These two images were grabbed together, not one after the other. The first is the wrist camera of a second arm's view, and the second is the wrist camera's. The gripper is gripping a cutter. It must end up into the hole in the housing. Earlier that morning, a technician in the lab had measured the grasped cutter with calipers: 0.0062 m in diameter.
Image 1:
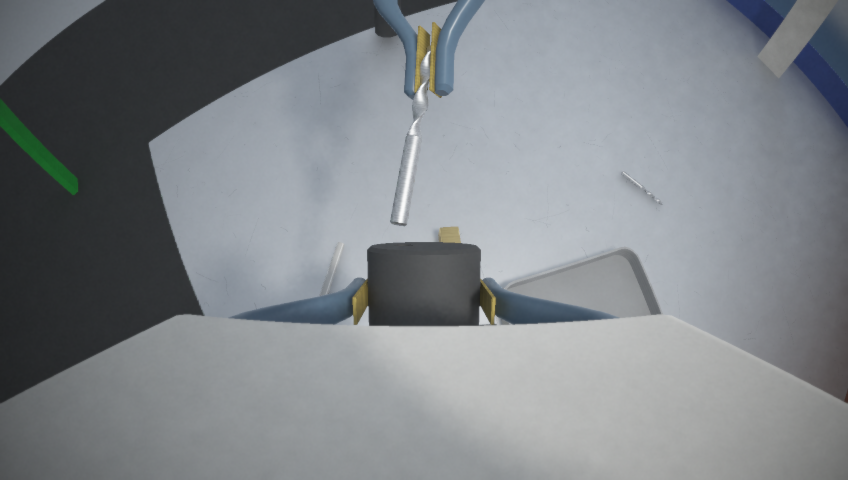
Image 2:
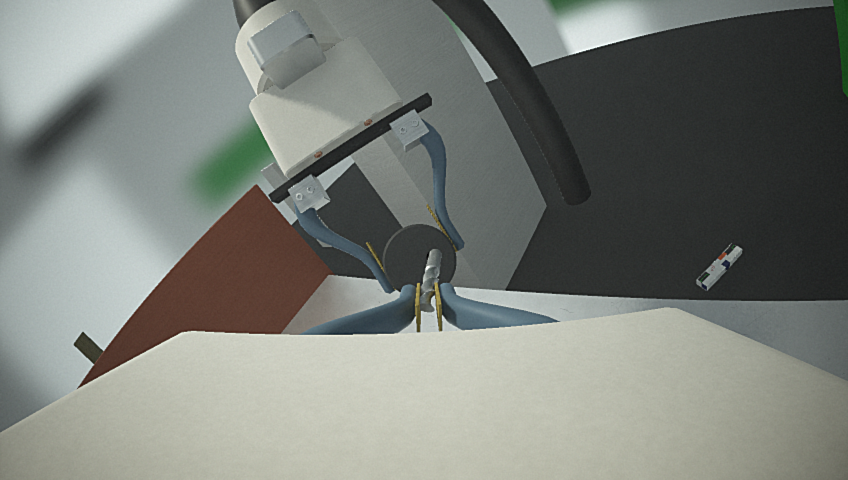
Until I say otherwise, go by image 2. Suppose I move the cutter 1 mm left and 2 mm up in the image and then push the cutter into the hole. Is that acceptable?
Not yet. That move goes the wrong way. Tilt the cutter's rear end 4° right and 12° up in the image, pivoting on its leading end. Shift the cutter 1 mm left and 2 mm down in the image. Then guide it straight in.

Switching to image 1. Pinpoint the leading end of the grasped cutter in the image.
(398, 224)

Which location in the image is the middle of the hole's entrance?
(403, 245)

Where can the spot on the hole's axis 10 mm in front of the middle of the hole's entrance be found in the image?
(403, 216)

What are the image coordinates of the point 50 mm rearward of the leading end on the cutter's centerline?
(422, 96)

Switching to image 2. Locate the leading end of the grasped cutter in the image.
(435, 254)

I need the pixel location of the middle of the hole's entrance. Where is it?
(432, 256)

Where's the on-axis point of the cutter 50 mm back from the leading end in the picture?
(429, 285)

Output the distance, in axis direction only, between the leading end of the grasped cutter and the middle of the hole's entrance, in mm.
7 mm

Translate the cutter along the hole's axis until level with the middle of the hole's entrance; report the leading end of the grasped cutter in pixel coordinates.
(435, 254)

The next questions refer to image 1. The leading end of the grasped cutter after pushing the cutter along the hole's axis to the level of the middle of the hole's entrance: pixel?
(398, 245)

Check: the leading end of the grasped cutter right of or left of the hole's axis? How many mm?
Left, 2 mm

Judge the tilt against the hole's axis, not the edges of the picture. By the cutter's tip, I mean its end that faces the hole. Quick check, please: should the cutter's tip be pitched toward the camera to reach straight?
No

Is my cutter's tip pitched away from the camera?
No.
